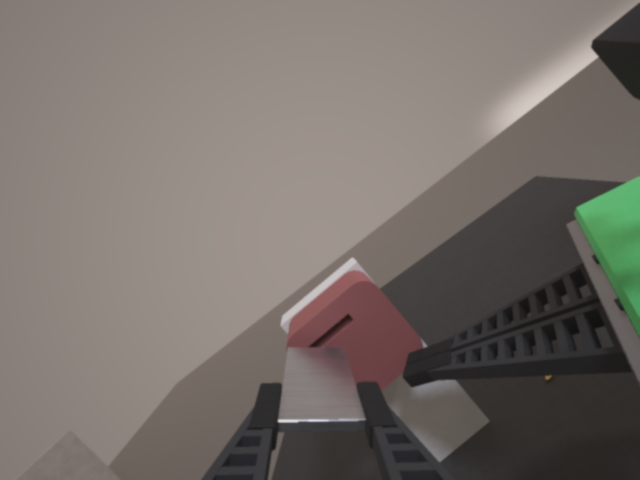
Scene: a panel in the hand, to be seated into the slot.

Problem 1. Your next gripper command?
Twist the panel 41° counterclockwise, as seen from its back end. Shift the panel 9.9 mm right and 4.5 mm toward the camera. Then push it straight in.

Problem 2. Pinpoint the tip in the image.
[316, 351]

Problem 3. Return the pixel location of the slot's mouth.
[330, 334]

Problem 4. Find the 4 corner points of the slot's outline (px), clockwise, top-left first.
[306, 348], [348, 313], [353, 320], [311, 355]

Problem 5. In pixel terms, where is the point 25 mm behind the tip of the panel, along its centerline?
[317, 370]

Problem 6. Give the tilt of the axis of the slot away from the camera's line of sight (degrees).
21

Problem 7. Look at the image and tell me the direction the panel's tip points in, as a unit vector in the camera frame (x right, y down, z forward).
[-0.05, -0.06, 1.00]

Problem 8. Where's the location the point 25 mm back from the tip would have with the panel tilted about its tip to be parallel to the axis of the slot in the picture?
[317, 371]

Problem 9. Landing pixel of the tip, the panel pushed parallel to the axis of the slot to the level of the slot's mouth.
[315, 344]
